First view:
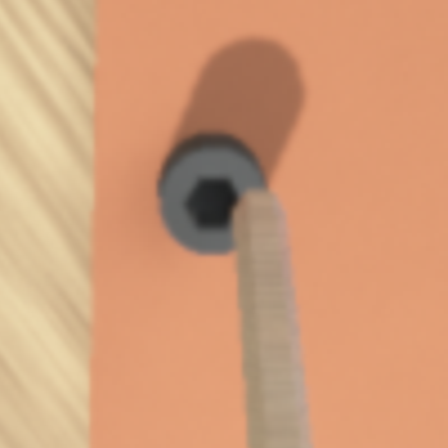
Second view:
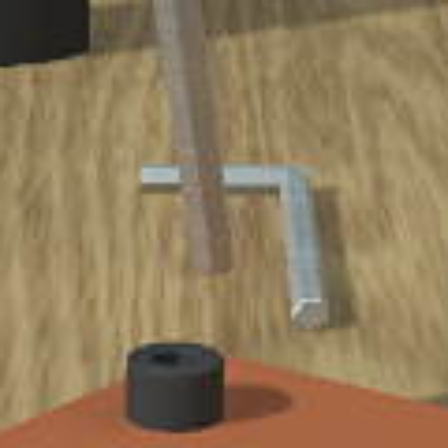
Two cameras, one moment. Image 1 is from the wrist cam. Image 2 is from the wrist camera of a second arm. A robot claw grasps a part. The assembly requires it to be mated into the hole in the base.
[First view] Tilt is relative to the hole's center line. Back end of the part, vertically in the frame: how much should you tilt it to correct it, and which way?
15°, up
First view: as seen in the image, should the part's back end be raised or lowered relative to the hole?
it should be raised.
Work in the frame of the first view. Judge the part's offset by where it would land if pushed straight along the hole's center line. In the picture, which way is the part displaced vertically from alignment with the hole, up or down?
Up
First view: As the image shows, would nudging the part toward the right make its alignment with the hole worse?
Yes
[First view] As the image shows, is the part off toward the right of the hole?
Yes
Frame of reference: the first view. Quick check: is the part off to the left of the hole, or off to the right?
It's off to the right.
